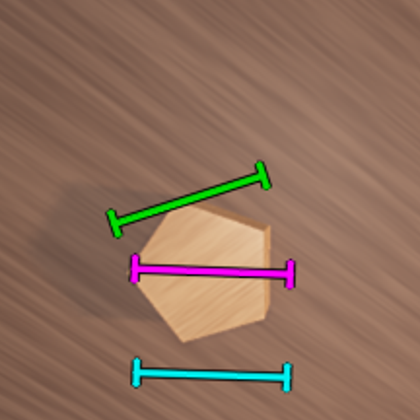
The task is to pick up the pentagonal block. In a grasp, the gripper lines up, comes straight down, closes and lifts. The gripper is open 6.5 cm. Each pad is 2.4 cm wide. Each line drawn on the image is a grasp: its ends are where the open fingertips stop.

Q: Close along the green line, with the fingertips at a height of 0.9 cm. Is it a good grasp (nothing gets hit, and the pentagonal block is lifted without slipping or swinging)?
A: No.
